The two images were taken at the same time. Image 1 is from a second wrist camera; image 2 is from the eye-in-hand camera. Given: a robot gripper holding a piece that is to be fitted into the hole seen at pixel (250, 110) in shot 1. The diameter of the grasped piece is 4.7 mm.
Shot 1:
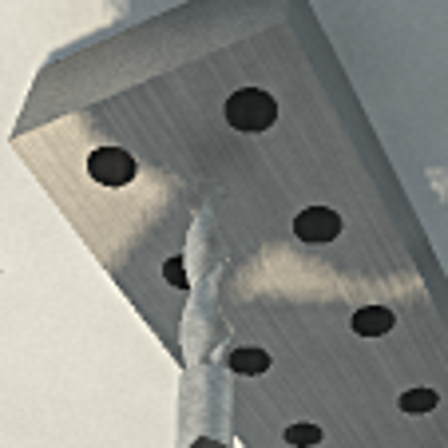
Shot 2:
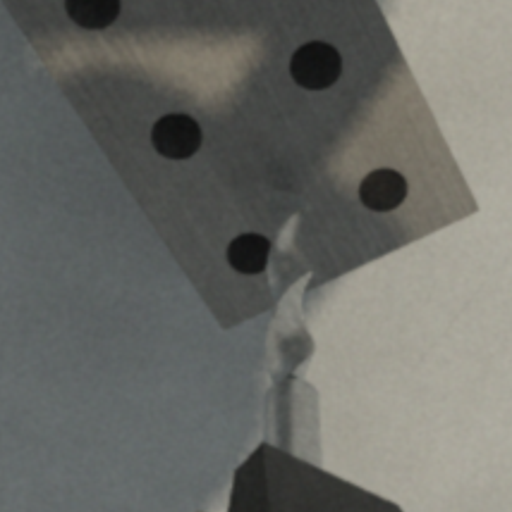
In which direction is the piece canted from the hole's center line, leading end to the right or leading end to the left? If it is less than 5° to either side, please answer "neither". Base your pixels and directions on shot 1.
neither

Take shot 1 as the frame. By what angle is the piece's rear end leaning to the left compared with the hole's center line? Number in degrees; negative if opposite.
-3

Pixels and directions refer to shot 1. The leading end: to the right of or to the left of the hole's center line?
Left

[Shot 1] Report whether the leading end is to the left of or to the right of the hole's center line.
Left

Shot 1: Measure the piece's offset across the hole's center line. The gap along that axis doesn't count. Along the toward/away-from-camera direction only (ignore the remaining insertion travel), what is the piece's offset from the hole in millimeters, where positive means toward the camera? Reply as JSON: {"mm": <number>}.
{"mm": -8.8}

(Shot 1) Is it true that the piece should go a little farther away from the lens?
No

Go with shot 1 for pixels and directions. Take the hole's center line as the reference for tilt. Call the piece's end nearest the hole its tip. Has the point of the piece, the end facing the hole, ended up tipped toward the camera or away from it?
Away from it

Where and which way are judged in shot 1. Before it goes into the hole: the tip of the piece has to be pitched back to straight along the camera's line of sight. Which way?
Toward the lens
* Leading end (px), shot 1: (208, 185)
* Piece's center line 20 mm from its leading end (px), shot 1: (207, 298)
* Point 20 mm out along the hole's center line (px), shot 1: (244, 228)
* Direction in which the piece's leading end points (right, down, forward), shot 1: [0.00, -0.48, 0.88]
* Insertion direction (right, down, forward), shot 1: [0.06, -0.55, 0.83]
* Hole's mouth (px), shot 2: (250, 253)
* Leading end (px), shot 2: (288, 199)
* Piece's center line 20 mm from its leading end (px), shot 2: (290, 312)
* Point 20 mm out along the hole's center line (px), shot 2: (256, 356)
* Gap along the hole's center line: 2.4 mm
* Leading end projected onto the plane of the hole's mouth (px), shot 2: (287, 190)
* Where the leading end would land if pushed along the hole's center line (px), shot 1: (210, 172)

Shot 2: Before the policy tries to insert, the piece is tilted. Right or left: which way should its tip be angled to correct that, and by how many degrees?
Left, 4 degrees

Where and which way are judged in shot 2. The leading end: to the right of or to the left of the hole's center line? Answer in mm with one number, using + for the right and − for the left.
5.1
